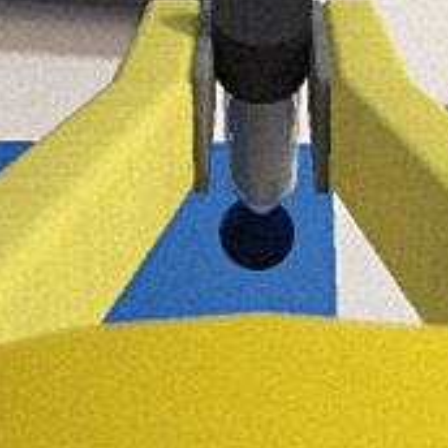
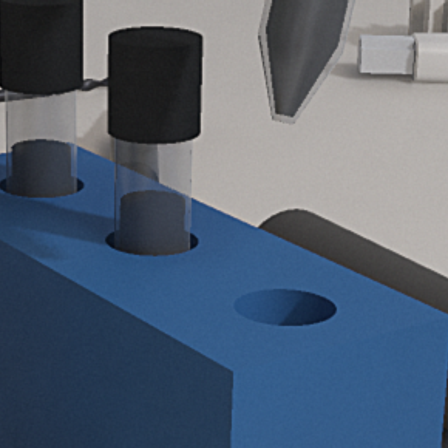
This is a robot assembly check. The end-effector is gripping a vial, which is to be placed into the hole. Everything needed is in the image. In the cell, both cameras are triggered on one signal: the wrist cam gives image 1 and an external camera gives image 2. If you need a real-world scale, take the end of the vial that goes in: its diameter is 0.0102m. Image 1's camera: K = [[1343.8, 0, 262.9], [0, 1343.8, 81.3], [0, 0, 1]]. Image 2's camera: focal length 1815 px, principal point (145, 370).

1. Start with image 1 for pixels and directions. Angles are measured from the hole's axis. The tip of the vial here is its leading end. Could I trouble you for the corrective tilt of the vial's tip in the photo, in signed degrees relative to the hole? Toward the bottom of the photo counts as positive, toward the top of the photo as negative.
-16.8°
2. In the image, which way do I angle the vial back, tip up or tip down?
Tip up
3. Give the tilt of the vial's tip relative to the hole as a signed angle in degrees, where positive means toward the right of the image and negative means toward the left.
+5.1°
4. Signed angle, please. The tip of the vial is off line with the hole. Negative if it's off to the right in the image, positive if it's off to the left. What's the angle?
-5.1°
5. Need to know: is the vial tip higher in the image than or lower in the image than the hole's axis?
lower
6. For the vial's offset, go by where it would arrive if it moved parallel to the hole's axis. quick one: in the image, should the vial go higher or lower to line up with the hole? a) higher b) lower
a
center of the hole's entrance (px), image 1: (257, 232)
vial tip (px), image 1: (261, 206)
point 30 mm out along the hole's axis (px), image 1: (275, 191)
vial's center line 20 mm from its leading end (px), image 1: (261, 134)
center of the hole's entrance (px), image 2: (284, 307)
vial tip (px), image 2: (282, 122)
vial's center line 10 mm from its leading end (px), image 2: (301, 37)
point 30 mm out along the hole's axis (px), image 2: (296, 64)
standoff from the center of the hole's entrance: 22.9 mm
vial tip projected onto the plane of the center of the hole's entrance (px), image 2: (274, 304)
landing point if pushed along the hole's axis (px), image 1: (248, 236)
